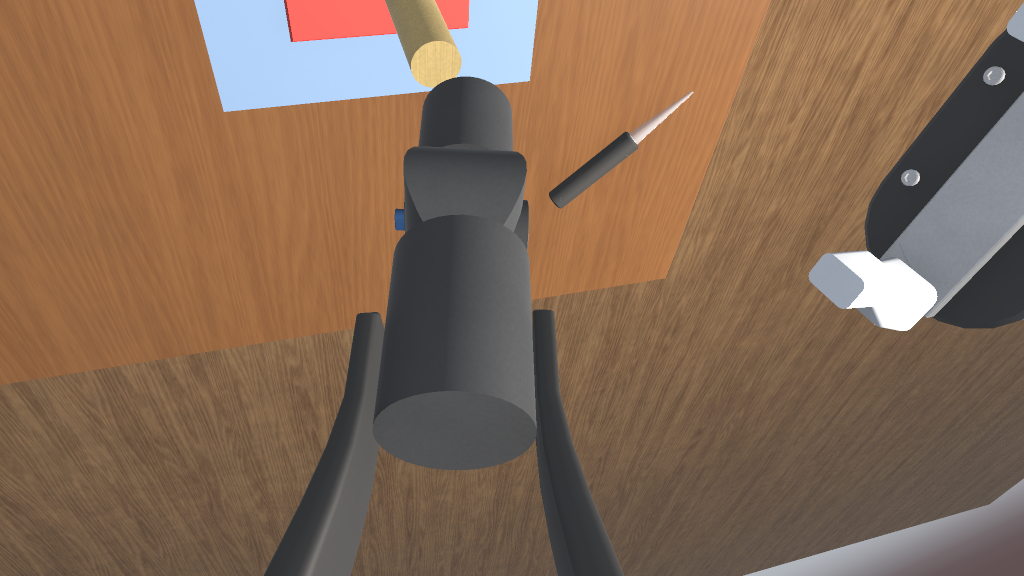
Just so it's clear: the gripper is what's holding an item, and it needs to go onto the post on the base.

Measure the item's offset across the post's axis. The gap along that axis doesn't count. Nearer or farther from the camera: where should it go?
nearer
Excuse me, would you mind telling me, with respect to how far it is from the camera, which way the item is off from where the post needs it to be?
Too far from the camera
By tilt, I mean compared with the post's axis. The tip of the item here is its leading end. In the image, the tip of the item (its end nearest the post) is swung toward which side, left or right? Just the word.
right
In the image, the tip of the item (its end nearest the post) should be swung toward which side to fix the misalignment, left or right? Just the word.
left
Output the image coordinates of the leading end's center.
(467, 114)
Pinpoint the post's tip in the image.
(436, 64)
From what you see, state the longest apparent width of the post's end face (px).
52
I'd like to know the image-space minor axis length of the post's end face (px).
45
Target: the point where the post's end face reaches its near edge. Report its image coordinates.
(427, 43)
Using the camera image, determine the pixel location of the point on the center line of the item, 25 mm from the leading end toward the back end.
(464, 184)
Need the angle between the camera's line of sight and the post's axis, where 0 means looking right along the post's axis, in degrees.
32.8
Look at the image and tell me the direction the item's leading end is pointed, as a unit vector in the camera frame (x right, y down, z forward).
[-0.01, -0.77, 0.64]
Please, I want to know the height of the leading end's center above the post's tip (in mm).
14.8
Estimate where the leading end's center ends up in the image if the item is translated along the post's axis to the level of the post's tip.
(452, 81)
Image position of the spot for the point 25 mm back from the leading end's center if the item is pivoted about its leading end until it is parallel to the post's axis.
(495, 179)
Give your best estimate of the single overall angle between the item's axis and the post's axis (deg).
15.7
